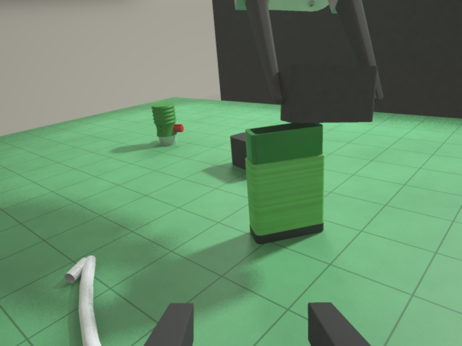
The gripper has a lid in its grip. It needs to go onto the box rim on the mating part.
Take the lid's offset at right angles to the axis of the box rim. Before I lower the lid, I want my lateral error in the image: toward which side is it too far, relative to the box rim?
The right.
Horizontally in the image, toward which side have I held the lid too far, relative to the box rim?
The right.
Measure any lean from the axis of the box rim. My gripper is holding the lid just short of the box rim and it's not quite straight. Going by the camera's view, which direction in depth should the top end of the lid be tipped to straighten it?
Toward the camera
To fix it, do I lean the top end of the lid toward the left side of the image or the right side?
Left side
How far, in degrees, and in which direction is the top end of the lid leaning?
3.3° to the right
